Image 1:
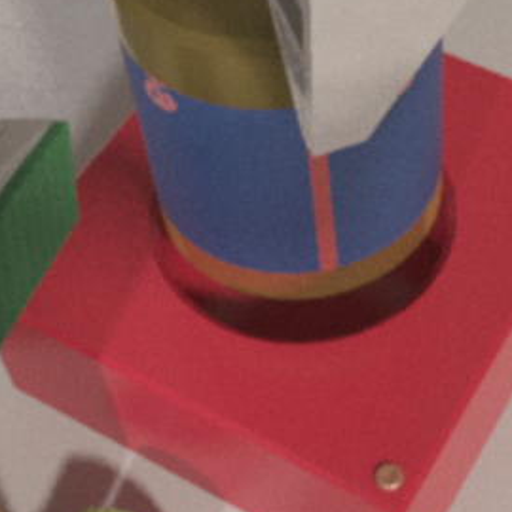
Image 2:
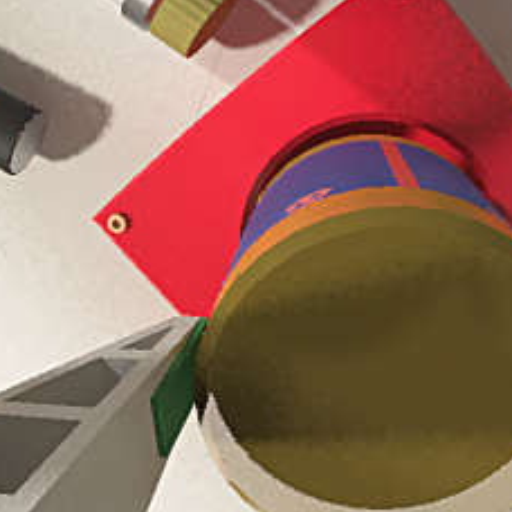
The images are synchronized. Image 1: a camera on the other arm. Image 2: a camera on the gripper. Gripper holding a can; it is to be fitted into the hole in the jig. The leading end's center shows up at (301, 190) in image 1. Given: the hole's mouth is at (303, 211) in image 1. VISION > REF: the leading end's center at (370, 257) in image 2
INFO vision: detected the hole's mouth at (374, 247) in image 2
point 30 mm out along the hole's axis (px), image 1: (294, 118)
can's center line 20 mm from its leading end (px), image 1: (293, 123)
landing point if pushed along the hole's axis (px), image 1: (304, 214)
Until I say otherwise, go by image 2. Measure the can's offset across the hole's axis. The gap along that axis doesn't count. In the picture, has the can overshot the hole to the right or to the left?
It has overshot to the left.
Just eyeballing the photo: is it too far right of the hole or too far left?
It's too far left.
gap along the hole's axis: 8 mm
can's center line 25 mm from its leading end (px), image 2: (377, 298)
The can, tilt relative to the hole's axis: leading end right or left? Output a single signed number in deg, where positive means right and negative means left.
-3
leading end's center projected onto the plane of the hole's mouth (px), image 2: (370, 246)
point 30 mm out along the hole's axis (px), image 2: (374, 293)
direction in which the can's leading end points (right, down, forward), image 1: [0.04, 0.63, 0.77]
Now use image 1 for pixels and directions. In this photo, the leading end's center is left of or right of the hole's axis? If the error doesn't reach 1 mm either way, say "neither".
neither
